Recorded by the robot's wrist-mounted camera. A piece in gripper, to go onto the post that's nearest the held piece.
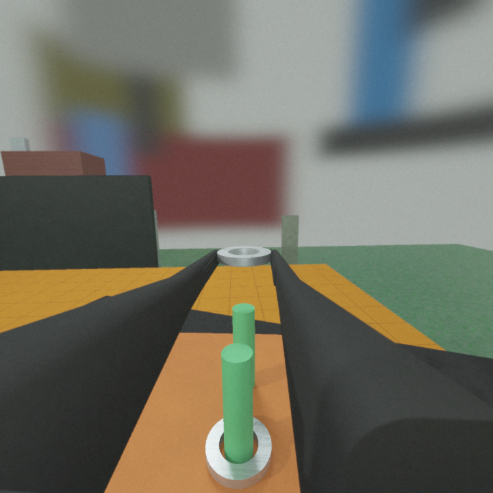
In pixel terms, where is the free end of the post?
(243, 308)

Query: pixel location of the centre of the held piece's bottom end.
(244, 259)

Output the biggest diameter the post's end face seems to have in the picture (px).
22 px

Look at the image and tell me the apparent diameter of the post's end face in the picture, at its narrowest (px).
10 px

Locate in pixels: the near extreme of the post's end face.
(243, 313)

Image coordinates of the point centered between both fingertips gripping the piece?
(245, 254)

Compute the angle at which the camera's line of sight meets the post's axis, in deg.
64.5°

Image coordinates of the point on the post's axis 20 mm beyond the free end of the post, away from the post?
(243, 273)

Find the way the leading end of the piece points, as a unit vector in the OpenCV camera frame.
[0.01, 0.98, 0.19]

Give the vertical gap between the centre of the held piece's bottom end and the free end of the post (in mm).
28.0 mm

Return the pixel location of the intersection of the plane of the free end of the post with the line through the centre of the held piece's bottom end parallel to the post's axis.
(244, 308)
